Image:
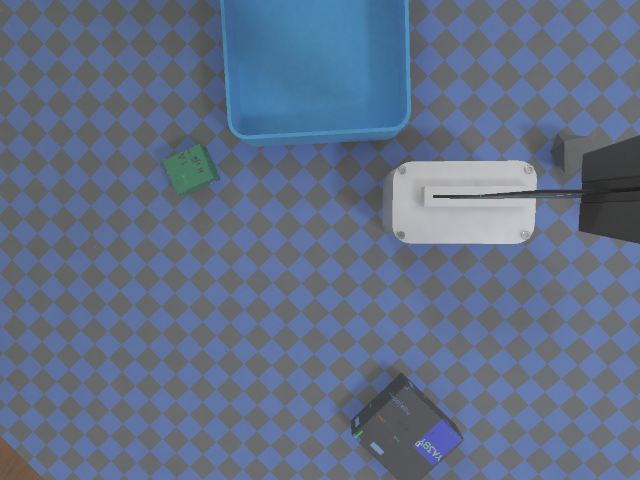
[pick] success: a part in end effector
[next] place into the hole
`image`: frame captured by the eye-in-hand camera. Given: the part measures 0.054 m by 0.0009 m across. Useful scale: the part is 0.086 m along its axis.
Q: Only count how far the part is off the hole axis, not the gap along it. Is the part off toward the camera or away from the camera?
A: toward the camera

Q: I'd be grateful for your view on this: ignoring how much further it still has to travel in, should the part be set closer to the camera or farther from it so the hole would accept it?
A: farther

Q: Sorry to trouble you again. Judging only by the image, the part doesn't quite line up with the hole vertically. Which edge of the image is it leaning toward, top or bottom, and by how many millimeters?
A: Bottom, 2 mm
